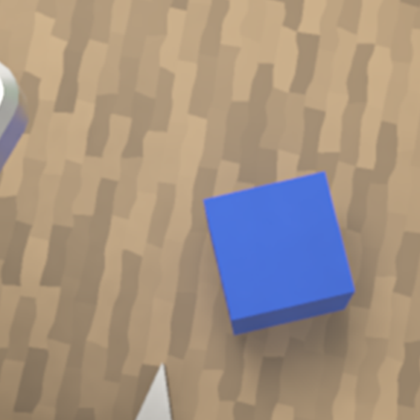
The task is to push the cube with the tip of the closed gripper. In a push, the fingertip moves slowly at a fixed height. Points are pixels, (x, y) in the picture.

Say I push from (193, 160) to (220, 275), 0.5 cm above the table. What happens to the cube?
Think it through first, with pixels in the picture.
In the picture, it goes mostly down.
The center of mass is at (277, 257). Projected to the push's height, it's at (276, 265).
The push's line passes left of the center of mass.
Pushing down, left of the center of mass, turns it counterclockwise.
Answer: It slides, and turns counterclockwise by about 40° (seen from above).
